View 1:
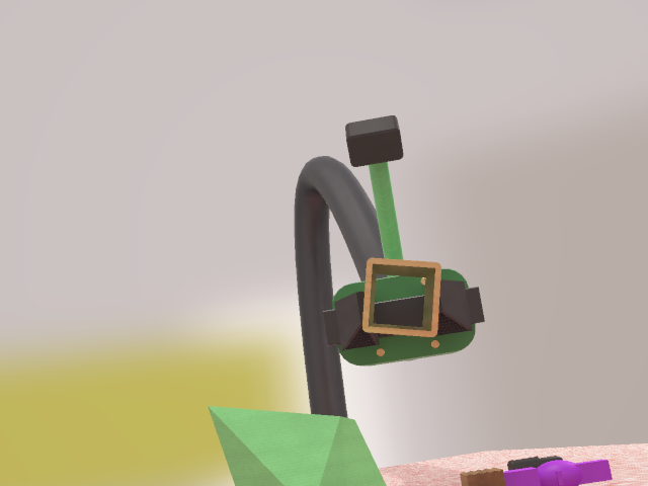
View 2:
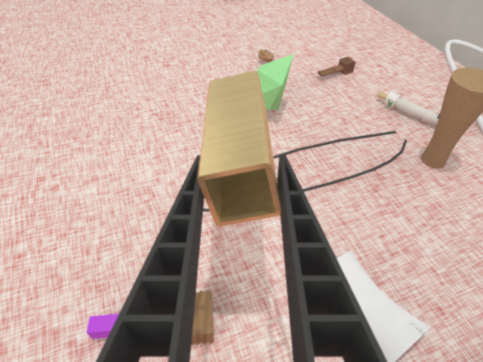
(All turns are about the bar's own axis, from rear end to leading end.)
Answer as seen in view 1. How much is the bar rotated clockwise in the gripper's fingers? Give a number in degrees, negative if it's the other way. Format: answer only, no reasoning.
+13

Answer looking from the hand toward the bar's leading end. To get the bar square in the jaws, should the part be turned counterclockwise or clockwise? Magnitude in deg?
Clockwise, 13°

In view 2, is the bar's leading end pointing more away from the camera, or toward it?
Away

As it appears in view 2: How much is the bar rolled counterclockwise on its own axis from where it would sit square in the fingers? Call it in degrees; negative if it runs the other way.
+13

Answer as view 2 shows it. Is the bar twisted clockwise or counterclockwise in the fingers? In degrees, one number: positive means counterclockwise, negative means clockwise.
+13
